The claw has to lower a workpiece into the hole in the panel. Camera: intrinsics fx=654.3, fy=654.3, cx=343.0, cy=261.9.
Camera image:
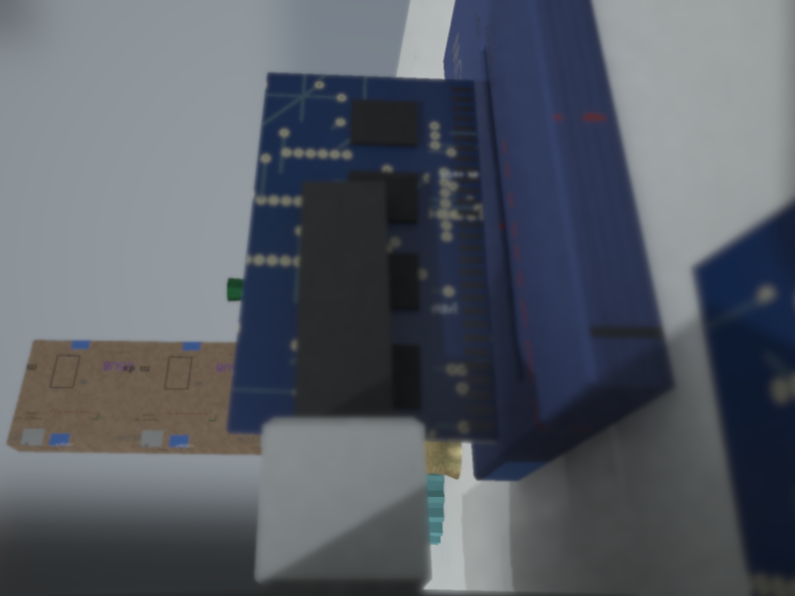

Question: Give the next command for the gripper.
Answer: Move the workpiece 8 mm toward the top of the picture and 6 mm away from the viewer. Then push it straight in.
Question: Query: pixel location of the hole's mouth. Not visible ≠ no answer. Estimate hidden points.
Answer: x=498, y=189
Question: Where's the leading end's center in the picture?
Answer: x=483, y=238
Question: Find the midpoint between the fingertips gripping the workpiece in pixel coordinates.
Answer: x=343, y=204
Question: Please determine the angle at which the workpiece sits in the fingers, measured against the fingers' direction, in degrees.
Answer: 92 deg
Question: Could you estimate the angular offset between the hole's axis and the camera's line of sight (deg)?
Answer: 77 deg
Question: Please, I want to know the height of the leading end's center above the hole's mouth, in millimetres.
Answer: 3 mm
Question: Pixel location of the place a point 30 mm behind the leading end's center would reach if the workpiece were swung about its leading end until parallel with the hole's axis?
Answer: x=284, y=235
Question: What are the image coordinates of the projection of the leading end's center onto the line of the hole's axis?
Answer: x=477, y=189
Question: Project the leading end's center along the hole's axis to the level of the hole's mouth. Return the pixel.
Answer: x=506, y=238
